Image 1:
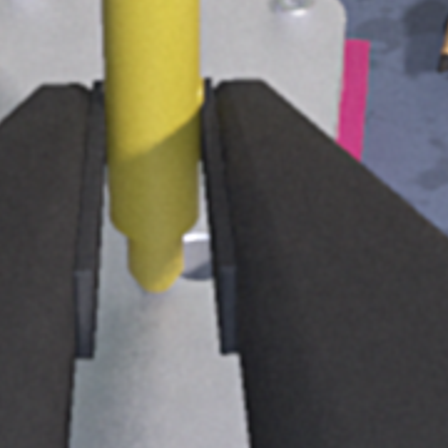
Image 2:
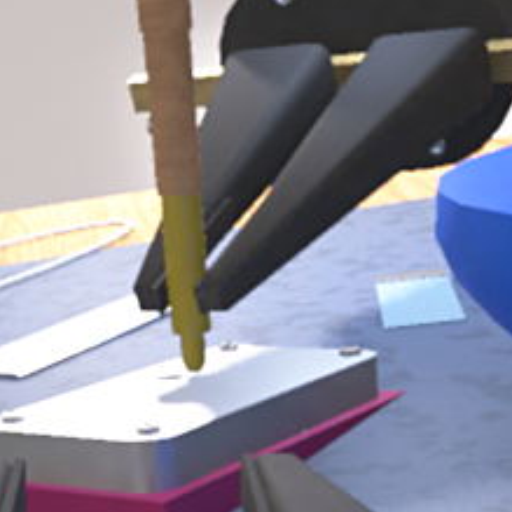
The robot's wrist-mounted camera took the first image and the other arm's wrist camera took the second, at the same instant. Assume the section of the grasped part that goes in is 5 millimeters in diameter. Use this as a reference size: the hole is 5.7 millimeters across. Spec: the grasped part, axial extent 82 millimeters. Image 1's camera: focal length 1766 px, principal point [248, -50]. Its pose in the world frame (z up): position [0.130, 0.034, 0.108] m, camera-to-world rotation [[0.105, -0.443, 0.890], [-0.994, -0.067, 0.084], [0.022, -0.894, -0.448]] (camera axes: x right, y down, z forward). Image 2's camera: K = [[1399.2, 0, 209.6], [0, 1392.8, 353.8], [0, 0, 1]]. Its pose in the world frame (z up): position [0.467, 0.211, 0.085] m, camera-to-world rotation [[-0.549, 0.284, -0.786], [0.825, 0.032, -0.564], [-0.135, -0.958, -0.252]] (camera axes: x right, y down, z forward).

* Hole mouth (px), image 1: [200, 257]
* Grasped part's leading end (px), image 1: [155, 280]
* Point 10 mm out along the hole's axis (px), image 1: [200, 170]
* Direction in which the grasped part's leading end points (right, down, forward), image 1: [-0.01, 0.84, 0.54]
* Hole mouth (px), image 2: [169, 377]
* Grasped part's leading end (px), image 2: [195, 370]
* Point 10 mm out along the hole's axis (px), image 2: [165, 327]
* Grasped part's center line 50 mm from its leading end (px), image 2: [173, 114]
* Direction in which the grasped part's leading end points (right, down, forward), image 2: [0.08, 0.98, 0.17]
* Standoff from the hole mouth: 1 mm
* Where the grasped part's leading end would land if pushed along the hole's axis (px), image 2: [195, 374]
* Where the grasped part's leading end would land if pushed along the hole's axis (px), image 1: [156, 286]
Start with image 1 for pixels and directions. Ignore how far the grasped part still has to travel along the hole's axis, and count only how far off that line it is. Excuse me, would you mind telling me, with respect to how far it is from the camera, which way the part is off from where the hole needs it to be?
Too near the camera
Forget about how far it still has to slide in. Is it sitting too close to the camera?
Yes
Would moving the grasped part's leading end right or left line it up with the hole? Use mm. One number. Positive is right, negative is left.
4
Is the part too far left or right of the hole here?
left
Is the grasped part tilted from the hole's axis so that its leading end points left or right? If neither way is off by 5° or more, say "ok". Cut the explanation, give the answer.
ok
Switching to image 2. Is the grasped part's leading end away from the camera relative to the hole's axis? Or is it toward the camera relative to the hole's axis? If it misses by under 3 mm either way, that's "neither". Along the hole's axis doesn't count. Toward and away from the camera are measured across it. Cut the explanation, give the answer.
neither
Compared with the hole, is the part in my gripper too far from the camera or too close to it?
It's too far from the camera.
